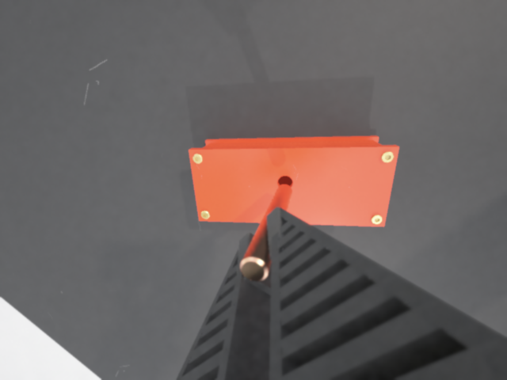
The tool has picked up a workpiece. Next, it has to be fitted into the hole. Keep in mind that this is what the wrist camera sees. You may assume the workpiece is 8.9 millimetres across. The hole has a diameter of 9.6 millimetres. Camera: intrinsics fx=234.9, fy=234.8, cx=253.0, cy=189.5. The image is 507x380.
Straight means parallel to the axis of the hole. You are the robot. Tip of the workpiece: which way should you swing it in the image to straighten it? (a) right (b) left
b
